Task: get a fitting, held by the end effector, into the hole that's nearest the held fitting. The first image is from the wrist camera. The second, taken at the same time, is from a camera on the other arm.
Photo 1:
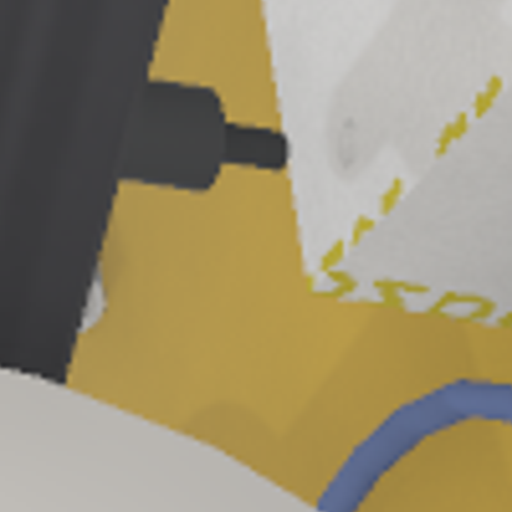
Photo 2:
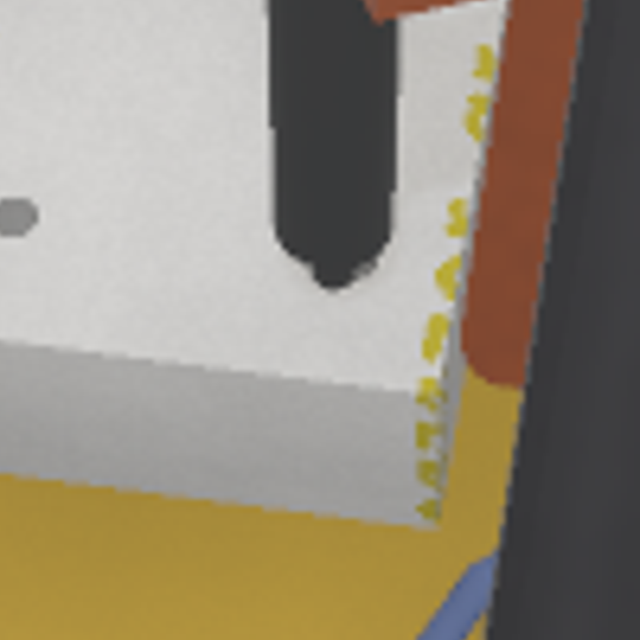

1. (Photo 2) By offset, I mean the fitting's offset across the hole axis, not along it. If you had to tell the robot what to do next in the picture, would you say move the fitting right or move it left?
I'd say move it right.

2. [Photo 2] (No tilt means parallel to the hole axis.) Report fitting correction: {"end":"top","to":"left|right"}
{"end":"top","to":"left"}

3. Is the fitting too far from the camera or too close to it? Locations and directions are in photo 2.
Too close to the camera, by 4.1 mm.
